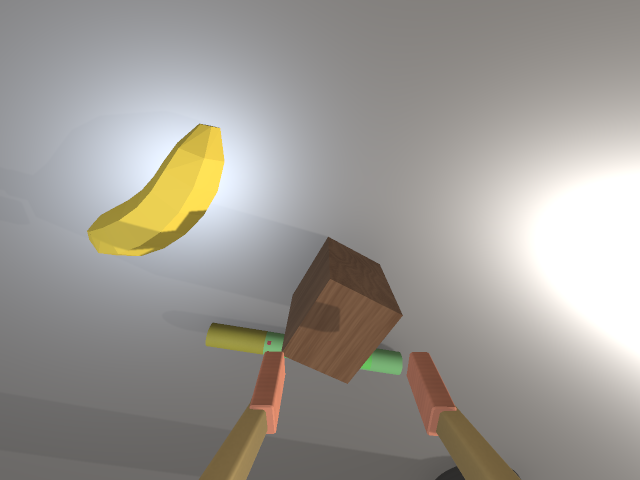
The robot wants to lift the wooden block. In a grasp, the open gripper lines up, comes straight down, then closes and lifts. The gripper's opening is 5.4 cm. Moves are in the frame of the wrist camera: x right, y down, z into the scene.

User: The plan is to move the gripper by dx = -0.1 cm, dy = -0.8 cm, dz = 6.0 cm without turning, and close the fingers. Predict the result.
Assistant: A finger hits the wooden block on the way in.

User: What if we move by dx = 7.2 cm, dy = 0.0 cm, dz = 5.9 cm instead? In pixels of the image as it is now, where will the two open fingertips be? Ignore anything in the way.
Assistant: (405, 322) and (487, 322)

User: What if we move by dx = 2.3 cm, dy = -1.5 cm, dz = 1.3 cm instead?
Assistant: (335, 319) and (446, 320)

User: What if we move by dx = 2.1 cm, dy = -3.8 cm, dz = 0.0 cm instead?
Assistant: (332, 277) and (456, 278)

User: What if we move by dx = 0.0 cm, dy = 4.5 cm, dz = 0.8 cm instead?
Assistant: (287, 449) and (401, 450)

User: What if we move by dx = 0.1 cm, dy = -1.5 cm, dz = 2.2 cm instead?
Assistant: (291, 314) and (394, 314)

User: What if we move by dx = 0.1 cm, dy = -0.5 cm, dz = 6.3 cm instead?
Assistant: (299, 312) and (378, 313)

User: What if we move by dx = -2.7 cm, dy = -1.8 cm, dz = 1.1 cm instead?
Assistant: (231, 315) and (343, 316)

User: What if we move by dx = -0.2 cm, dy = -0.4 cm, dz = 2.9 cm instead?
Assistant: (287, 331) and (385, 332)
